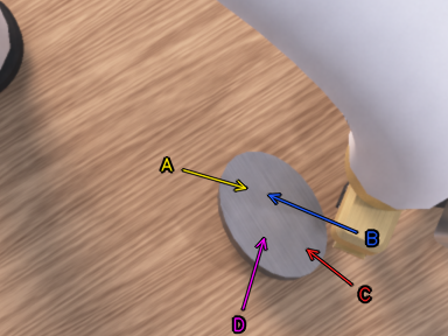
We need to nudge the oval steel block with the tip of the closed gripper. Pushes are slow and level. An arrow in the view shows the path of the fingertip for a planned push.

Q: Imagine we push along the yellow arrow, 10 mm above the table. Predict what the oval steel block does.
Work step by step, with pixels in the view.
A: The push goes from (183, 170) to (245, 188).
In the view, it goes mostly right.
The center of mass is at (270, 217).
The push's line passes above the center of mass.
Pushing right, above the center of mass, turns it clockwise.
Answer: It slides, and turns clockwise by about 10° (seen from above).
